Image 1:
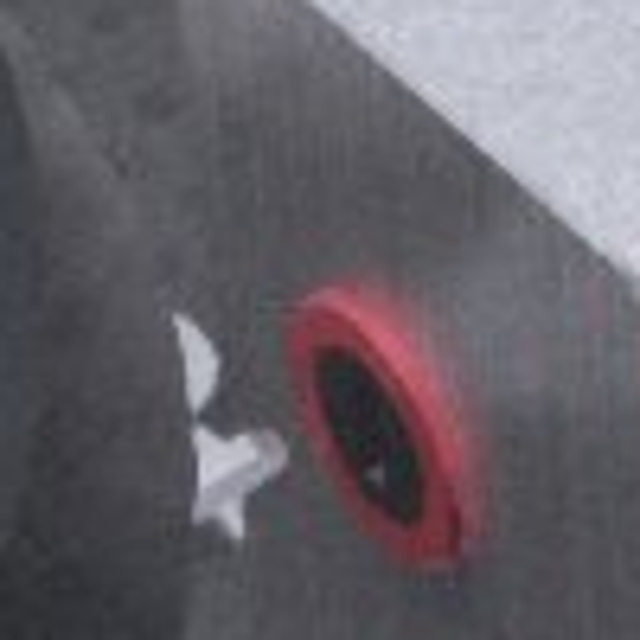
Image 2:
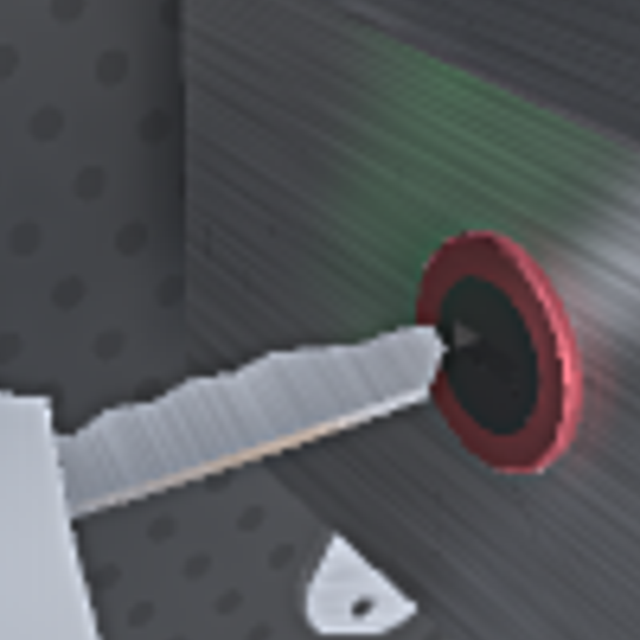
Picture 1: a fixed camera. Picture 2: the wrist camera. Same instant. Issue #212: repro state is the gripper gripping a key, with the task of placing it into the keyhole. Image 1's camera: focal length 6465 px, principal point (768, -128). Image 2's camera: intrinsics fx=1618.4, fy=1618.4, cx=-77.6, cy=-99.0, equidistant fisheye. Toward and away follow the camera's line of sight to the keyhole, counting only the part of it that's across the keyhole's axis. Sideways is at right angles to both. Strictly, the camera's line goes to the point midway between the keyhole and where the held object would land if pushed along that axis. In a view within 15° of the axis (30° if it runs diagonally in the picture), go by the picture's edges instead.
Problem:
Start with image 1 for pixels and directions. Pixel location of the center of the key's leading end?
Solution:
(279, 447)
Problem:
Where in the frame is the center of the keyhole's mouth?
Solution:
(370, 435)
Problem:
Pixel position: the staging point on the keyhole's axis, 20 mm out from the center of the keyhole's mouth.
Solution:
(124, 560)
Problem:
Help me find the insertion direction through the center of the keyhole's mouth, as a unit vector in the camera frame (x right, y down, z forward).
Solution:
[0.80, -0.38, 0.46]
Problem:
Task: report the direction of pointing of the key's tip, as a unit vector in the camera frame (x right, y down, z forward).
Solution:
[0.76, -0.45, 0.46]
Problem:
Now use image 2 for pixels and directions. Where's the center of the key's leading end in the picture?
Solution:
(434, 342)
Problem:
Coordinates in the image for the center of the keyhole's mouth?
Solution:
(486, 356)
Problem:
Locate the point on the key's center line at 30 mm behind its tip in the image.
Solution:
(90, 457)
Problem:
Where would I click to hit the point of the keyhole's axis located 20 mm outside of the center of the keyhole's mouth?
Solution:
(281, 426)
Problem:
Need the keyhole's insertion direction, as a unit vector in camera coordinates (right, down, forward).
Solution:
[0.94, -0.14, 0.32]
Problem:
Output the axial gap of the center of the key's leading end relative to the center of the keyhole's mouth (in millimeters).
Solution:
5.5 mm
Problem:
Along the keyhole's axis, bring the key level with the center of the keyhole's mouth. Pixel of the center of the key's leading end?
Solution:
(488, 324)
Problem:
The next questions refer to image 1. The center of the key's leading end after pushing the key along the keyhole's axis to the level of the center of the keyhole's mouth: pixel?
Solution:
(346, 414)
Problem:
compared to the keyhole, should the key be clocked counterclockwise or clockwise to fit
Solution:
counterclockwise
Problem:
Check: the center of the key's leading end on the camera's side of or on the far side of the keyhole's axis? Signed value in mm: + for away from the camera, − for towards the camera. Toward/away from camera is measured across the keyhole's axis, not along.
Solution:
+2.2
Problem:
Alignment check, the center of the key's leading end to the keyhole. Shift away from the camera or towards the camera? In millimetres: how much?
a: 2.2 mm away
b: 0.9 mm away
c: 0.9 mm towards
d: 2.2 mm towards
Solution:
d
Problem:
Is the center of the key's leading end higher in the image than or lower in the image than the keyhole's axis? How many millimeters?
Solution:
higher, 2.1 mm
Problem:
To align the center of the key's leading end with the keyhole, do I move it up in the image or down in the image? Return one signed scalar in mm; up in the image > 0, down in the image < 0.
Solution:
-2.1
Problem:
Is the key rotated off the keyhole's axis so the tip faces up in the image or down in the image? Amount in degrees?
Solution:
up, 5°
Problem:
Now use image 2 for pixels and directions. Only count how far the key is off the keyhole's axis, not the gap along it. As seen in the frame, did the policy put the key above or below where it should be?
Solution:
Above
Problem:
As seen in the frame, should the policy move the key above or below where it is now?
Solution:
Below
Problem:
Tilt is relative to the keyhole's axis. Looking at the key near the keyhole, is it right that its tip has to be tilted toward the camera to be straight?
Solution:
No
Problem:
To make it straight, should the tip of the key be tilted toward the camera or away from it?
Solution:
The tip should be tilted 4° away from the camera.
